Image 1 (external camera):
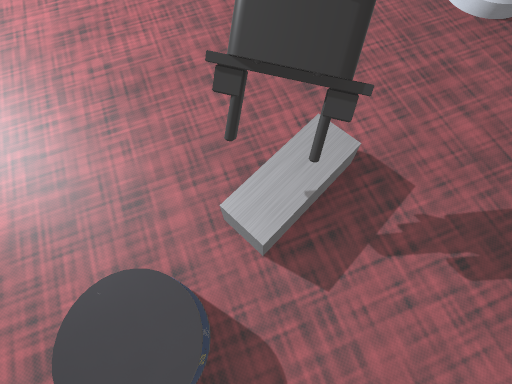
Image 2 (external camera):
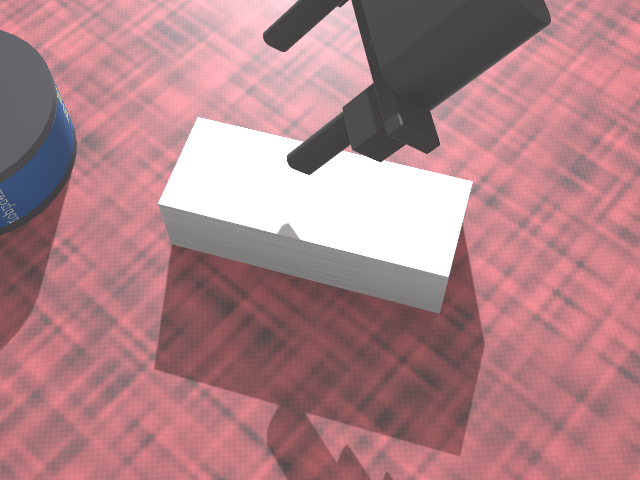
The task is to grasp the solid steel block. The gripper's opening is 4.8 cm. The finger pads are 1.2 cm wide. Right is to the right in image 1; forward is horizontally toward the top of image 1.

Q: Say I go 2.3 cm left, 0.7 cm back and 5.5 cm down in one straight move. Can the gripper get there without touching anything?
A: No
